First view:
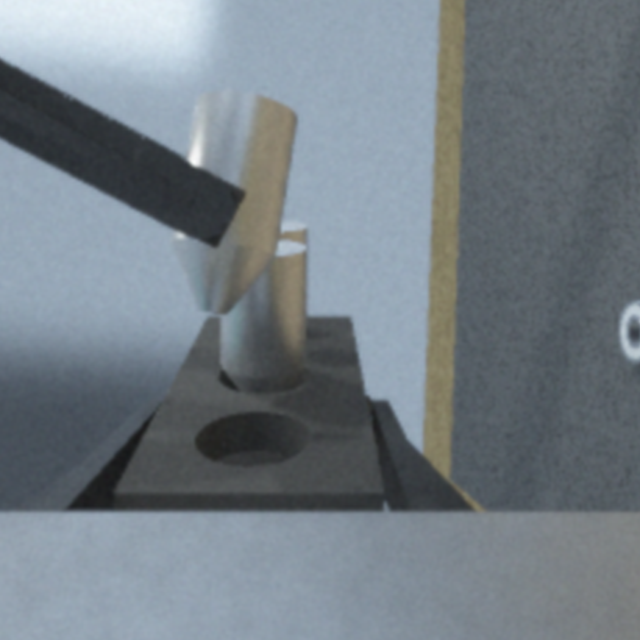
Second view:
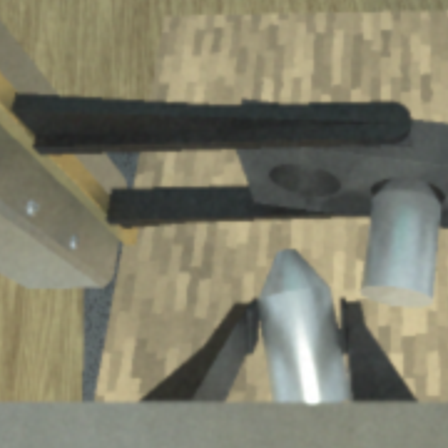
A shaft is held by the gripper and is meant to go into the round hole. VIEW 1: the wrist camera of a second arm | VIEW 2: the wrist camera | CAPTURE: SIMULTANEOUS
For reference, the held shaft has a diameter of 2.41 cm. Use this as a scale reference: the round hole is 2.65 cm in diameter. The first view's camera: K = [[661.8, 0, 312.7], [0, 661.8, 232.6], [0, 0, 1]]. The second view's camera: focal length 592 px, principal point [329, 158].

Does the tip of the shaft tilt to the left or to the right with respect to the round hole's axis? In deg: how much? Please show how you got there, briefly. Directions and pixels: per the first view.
Tip at [212, 313]
30 mm back along its center line: [235, 184]
If it were straight, that would be at [209, 178]
The difference has a component of 25.3 px to the right
At about 4.53 px/mm, that's 25.3 / 4.53 = 5.6 mm
Its back end leans asin(5.6 / 30) = 11° that way, so its tip points to the left
Answer: left, 11 degrees
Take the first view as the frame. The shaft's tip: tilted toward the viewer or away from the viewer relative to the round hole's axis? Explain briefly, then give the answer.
If it were straight, the shaft would be seen about 73° from end-on
It's seen about 92° from end-on
Its back end leans 92 - 73 = 19° away from the viewer, so its tip points toward the viewer
Answer: toward
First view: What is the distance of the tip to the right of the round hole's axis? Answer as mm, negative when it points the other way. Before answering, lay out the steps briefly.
Tip at [212, 313], round hole at [252, 437]
Gap along the axis ≈ 29.8 mm
Pushed straight in, it lands at [216, 437]
Its miss has a component of 36.6 px to the left
Scale that way ≈ 4.37 px/mm
Offset = 36.6 / 4.37 = 8.4 mm
Answer: -8.4
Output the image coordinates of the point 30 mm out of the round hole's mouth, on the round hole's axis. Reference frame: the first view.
[250, 311]
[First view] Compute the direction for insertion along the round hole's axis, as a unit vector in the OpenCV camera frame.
[0.00, 0.98, 0.17]
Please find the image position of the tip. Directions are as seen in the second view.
[286, 251]
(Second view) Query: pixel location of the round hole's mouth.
[304, 180]
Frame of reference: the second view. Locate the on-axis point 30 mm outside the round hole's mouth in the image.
[289, 259]
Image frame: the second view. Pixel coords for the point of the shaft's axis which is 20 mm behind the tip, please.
[297, 312]
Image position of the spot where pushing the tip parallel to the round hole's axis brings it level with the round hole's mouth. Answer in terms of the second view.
[302, 170]
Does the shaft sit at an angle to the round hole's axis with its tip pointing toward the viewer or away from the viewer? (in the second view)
toward
